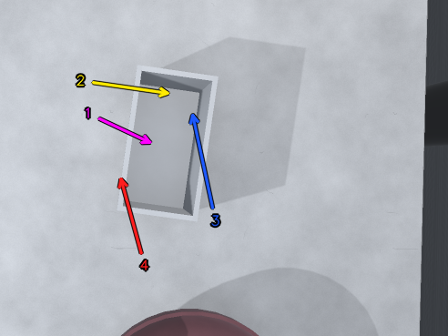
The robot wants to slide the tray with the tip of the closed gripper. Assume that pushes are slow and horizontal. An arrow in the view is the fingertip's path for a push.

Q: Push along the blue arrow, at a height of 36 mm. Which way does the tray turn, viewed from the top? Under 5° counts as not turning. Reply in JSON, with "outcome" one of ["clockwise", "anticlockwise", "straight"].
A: {"outcome": "anticlockwise"}

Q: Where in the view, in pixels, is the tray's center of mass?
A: [163, 145]
